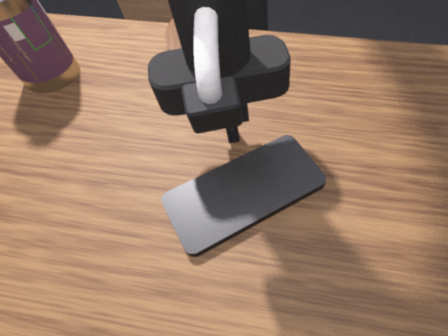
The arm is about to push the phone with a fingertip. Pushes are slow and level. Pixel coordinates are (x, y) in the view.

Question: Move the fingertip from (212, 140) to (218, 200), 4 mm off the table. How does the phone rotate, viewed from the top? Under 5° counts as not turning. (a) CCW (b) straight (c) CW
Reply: a
